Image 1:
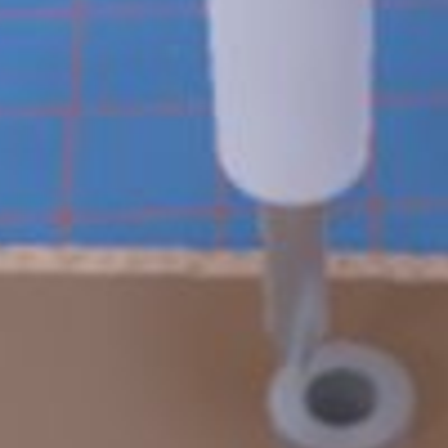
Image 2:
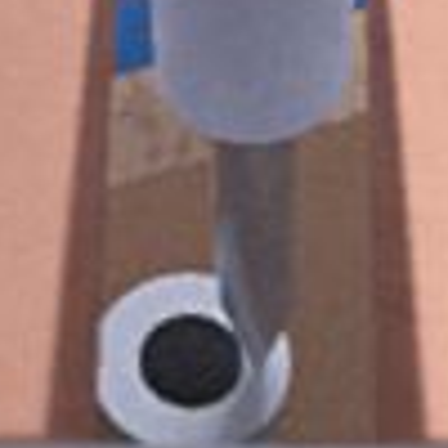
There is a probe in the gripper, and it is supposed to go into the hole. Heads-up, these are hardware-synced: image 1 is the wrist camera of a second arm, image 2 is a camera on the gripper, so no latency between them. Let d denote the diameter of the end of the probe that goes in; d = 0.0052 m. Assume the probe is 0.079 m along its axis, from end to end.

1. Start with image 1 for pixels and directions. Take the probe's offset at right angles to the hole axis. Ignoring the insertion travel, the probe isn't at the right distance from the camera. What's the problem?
It's too far from the camera.

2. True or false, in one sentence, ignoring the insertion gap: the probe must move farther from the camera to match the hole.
False, it must not move farther from the camera.

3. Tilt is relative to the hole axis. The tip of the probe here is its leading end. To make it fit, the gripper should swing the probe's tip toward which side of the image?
Right

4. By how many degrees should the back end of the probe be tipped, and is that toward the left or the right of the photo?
2°, toward the left.

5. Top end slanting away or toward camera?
toward
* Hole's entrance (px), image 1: [341, 397]
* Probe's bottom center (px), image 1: [297, 378]
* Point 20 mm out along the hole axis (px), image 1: [335, 232]
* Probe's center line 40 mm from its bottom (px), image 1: [291, 35]
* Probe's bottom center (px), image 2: [259, 365]
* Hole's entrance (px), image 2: [191, 360]
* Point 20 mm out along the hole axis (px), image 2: [202, 176]
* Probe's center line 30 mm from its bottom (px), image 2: [253, 53]
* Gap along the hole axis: 0.0002 m
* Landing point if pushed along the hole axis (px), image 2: [259, 367]
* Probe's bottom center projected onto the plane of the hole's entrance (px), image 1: [297, 380]
